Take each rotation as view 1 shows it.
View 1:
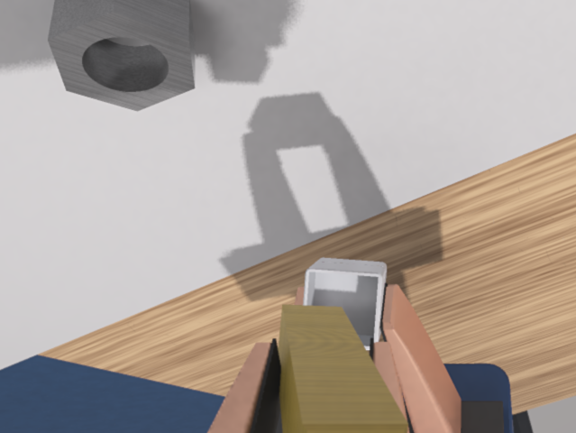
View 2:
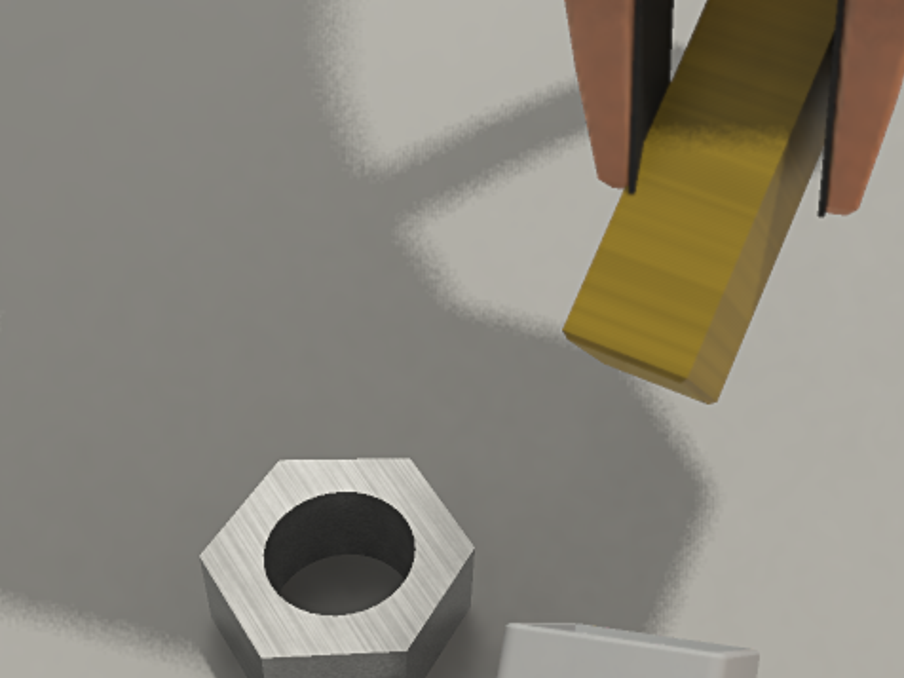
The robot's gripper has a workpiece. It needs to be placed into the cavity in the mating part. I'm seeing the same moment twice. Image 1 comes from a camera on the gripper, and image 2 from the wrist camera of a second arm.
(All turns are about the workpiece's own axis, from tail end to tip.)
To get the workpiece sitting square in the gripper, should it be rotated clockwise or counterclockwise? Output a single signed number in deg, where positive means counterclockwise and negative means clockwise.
+6
